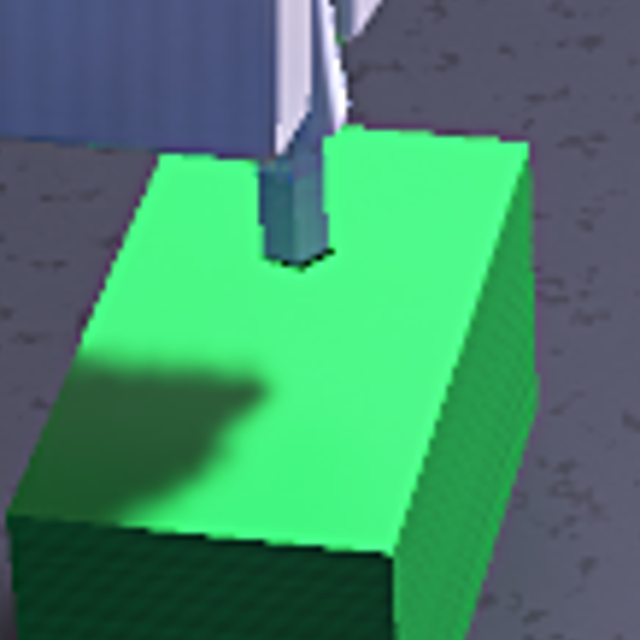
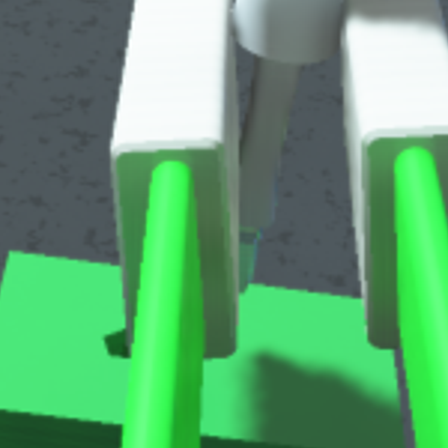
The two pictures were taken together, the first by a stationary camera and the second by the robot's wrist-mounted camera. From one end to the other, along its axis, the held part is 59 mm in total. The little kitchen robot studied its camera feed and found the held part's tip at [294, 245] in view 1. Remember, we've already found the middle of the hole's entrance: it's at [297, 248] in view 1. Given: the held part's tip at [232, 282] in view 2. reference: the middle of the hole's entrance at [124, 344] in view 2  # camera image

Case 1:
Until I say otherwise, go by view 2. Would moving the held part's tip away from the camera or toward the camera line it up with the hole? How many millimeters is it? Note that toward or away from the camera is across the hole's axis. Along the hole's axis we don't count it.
Toward, 3.1 mm
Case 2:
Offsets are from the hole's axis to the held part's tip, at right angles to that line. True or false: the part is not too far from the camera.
False
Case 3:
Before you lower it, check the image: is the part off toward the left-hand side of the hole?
No
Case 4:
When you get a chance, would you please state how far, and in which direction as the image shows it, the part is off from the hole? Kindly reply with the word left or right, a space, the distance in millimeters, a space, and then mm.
right 9.3 mm
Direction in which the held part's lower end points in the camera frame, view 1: [0.03, 0.85, 0.52]
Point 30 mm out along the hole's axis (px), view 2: [172, 78]
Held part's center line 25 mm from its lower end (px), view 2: [278, 61]
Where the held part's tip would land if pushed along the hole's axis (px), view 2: [220, 340]
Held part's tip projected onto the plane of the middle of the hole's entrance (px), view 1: [300, 346]
